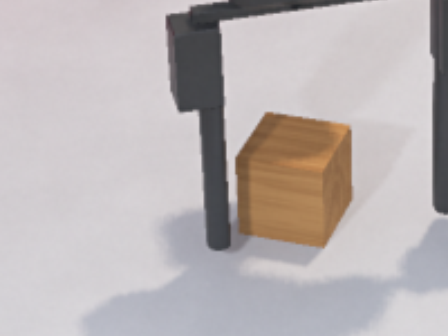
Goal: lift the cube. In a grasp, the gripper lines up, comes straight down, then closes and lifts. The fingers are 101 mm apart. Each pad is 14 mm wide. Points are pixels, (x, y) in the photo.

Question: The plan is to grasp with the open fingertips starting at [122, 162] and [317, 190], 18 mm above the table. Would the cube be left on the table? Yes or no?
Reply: Yes
